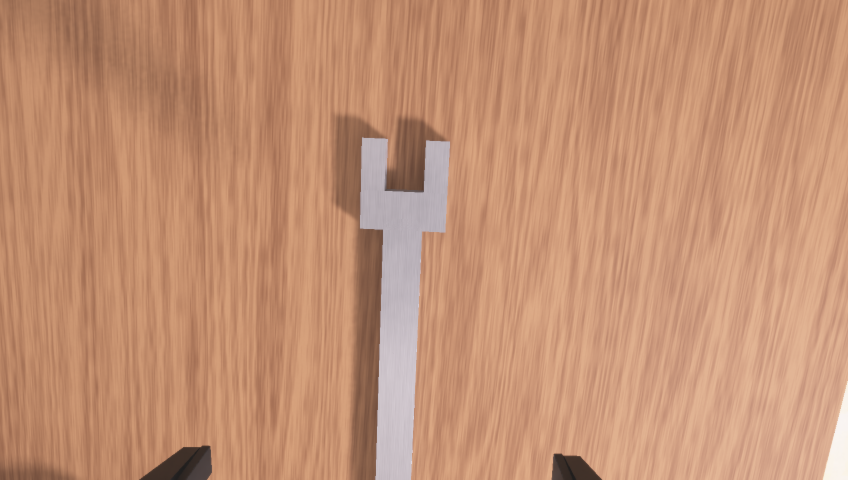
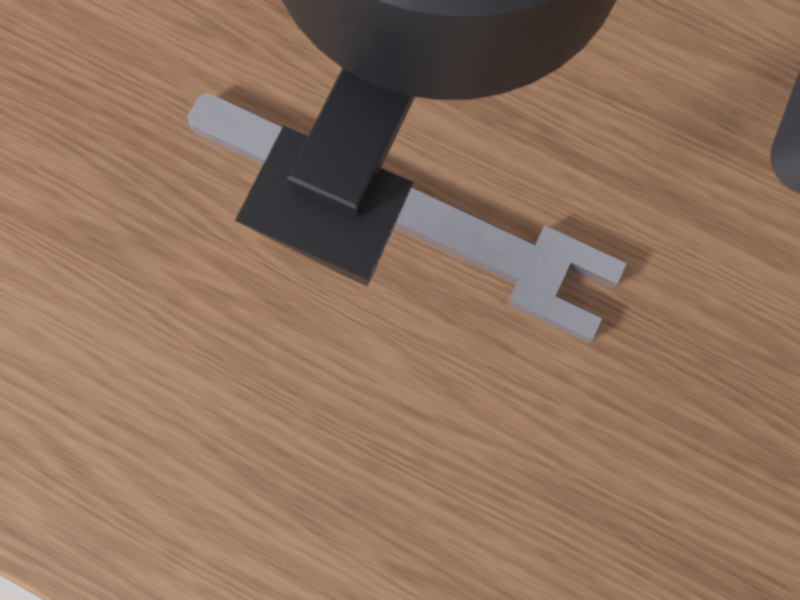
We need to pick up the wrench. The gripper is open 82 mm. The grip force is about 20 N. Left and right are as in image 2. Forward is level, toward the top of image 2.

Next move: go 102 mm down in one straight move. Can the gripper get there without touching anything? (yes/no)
no
